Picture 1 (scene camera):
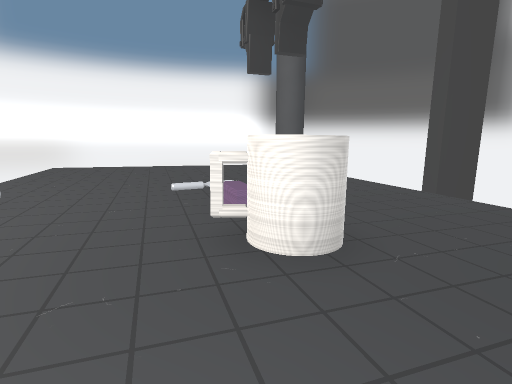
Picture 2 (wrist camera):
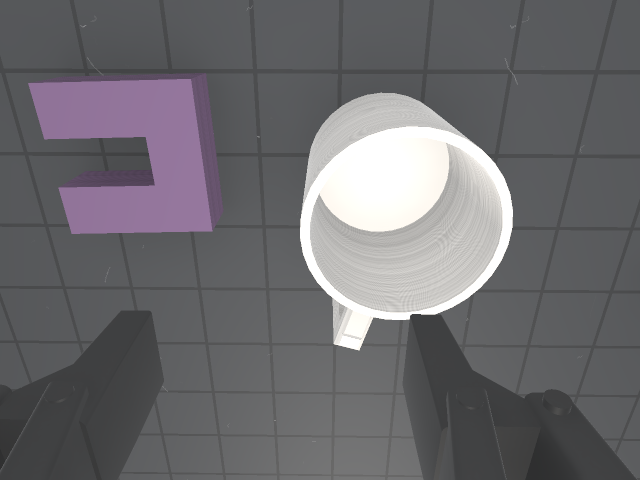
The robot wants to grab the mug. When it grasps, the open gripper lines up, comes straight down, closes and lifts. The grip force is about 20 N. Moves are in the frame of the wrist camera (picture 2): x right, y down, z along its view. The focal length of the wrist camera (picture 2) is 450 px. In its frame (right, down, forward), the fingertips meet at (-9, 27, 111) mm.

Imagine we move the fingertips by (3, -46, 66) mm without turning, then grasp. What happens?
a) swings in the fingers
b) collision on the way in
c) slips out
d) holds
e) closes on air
d

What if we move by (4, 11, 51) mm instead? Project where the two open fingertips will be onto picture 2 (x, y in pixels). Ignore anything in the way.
(219, 345) and (389, 347)

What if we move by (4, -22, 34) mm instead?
(207, 253) and (397, 256)

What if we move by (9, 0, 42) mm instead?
(228, 318) and (409, 321)

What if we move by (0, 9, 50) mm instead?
(208, 338) and (379, 340)

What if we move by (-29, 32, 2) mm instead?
(44, 473) and (287, 477)
